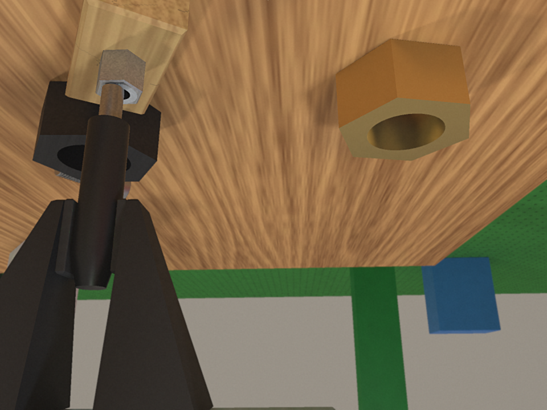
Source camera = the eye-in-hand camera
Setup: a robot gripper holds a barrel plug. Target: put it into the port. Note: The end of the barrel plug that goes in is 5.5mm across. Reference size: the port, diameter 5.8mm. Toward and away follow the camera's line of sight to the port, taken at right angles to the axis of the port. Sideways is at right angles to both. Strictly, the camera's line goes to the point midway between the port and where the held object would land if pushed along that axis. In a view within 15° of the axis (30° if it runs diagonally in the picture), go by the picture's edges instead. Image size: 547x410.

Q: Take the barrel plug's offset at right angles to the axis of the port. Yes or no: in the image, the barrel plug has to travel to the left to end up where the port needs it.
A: No

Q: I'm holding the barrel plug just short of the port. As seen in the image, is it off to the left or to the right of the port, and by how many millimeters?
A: To the left, 1.5 mm

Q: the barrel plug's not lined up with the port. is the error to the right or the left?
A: to the left

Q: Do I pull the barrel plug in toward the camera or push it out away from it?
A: Push it out away from the camera, 2.9 mm.

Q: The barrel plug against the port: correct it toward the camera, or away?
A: away
